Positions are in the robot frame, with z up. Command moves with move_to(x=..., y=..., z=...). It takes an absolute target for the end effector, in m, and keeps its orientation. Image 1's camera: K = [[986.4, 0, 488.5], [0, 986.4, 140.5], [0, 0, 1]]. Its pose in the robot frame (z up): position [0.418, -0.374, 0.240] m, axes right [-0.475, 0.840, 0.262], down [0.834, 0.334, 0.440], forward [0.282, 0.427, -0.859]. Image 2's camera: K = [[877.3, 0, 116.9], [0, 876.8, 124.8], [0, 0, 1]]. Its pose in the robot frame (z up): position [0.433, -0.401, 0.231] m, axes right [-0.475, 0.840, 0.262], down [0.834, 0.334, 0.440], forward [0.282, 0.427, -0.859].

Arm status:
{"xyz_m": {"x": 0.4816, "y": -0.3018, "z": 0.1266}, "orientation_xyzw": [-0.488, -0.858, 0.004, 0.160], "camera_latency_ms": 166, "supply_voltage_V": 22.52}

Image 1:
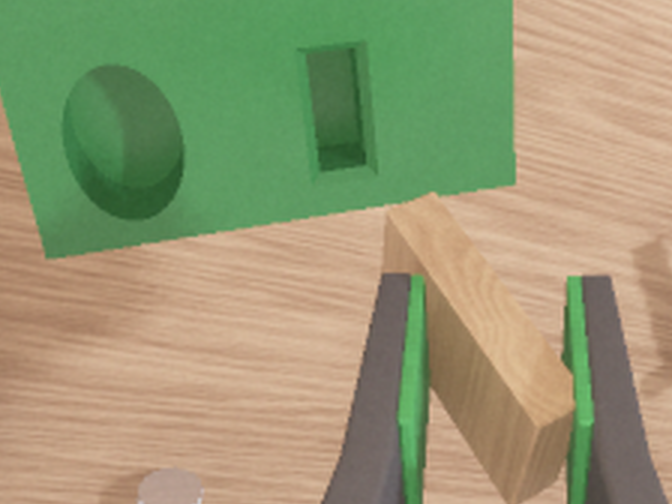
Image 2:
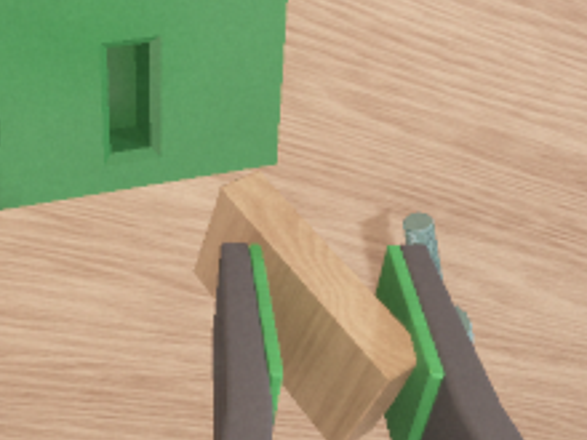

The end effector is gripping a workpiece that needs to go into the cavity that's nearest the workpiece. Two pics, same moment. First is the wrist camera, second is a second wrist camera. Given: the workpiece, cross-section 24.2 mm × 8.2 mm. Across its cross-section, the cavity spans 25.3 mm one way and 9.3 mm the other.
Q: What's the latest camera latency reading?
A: 166 ms
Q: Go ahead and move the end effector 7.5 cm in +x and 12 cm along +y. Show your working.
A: Now at {"x": 0.4816, "y": -0.3018, "z": 0.1266}
Move by {"x": 0.0750, "y": 0.1200, "z": 0.0000}
x: 0.4816 + 0.0750 = 0.5566
y: -0.3018 + 0.1200 = -0.1818
z: 0.1266 + 0.0000 = 0.1266
=> move_to(x=0.5566, y=-0.1818, z=0.1266)
